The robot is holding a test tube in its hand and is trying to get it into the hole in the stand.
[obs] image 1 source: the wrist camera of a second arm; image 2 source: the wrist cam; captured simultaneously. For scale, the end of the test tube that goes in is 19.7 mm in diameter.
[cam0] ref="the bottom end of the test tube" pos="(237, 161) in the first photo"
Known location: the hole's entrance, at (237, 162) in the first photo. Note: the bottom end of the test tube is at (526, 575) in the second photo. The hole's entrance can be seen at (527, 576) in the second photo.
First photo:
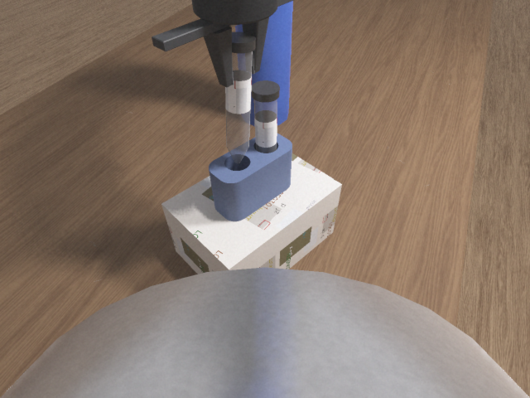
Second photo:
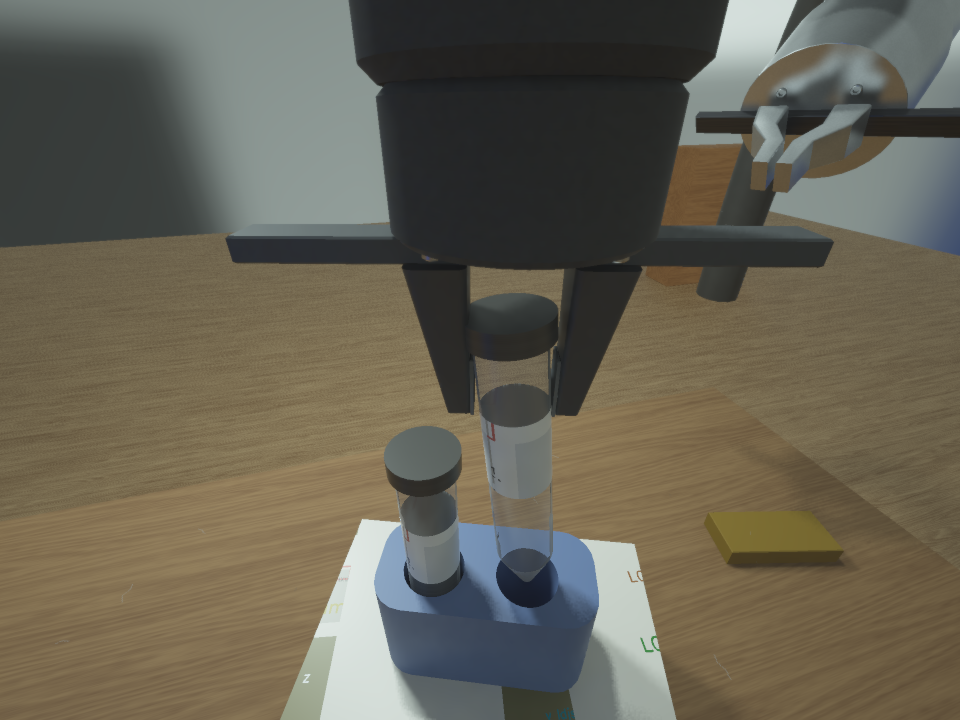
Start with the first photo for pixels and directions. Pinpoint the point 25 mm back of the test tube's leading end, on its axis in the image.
(237, 138)
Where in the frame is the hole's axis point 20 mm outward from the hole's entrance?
(235, 144)
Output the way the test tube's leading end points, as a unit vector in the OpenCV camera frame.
[-0.06, 0.75, 0.66]
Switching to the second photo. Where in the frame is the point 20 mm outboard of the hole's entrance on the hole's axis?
(530, 542)
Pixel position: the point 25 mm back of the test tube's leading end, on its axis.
(523, 532)
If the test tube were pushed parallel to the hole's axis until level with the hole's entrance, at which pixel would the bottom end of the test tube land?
(526, 576)
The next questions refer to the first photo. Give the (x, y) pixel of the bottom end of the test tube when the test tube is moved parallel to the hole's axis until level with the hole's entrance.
(237, 162)
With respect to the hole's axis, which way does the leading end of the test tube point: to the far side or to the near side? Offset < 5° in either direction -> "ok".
ok
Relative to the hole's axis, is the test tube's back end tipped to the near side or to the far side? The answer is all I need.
far side
